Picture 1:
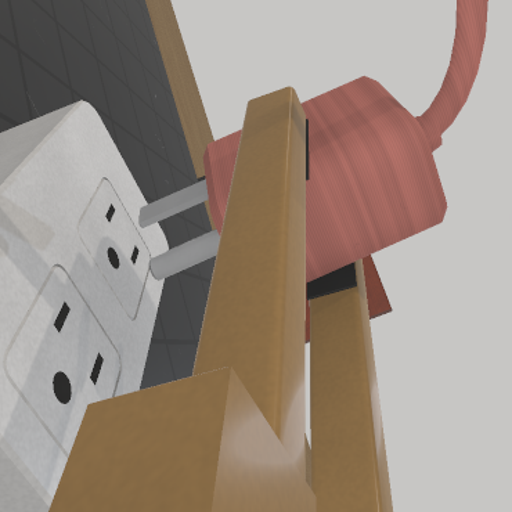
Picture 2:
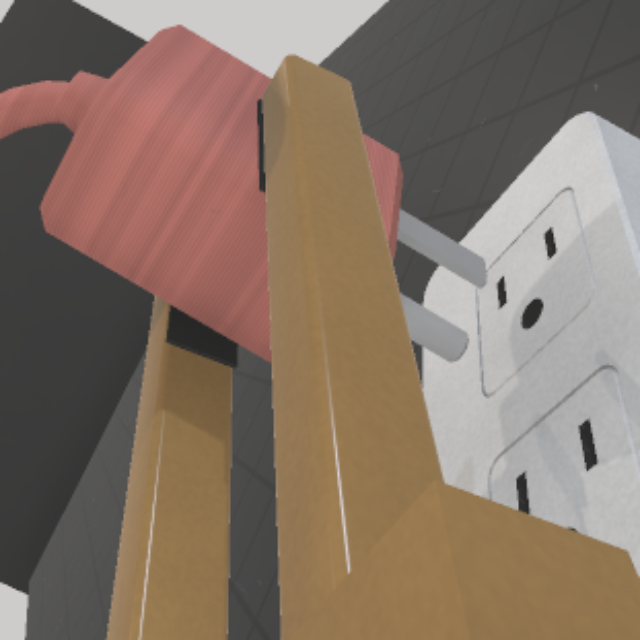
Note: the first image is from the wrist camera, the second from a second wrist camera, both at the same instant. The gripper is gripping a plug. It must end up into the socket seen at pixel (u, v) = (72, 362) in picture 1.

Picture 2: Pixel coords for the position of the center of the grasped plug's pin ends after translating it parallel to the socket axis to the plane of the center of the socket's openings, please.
x=530, y=362
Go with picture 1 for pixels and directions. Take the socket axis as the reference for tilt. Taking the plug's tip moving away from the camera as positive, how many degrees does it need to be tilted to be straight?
4.0°
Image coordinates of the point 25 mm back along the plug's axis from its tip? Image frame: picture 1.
x=262, y=206
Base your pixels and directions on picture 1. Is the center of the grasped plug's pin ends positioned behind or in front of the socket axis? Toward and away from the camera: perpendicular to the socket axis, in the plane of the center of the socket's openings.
Behind
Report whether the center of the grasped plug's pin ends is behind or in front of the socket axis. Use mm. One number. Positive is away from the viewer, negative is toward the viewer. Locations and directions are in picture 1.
21.4
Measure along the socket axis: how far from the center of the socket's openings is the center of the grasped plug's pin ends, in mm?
12.1 mm
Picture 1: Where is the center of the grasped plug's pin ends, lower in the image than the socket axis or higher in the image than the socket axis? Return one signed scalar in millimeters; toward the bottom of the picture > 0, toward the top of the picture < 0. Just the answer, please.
-13.7
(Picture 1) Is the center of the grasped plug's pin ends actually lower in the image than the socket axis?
No
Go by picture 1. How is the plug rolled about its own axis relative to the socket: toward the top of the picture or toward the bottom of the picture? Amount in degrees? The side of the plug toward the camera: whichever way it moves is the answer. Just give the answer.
6.2° down
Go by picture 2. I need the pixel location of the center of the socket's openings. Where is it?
x=559, y=506
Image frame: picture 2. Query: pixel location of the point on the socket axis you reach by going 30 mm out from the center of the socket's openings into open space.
x=344, y=395
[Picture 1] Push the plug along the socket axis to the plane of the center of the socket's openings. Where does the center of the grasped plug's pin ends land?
x=101, y=274
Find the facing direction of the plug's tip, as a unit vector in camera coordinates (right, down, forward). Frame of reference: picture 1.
[-0.92, 0.40, -0.03]
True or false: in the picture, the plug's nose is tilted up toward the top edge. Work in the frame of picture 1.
False
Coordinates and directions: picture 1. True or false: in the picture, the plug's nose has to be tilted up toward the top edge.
True
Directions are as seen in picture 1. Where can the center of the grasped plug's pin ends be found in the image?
x=153, y=254
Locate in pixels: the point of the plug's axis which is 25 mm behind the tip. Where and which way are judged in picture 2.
x=311, y=236
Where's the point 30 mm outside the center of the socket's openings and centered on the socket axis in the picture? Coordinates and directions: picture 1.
x=232, y=301
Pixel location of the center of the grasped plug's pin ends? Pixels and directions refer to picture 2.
x=460, y=324
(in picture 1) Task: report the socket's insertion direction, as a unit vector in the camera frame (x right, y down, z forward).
[-0.93, 0.36, 0.05]
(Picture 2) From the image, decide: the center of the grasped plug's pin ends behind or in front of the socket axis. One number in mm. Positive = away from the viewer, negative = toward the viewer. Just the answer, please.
20.5
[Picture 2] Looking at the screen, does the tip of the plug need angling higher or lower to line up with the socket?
Higher
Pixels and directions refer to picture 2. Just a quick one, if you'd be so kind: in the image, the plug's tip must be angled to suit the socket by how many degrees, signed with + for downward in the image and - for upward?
-2.7°
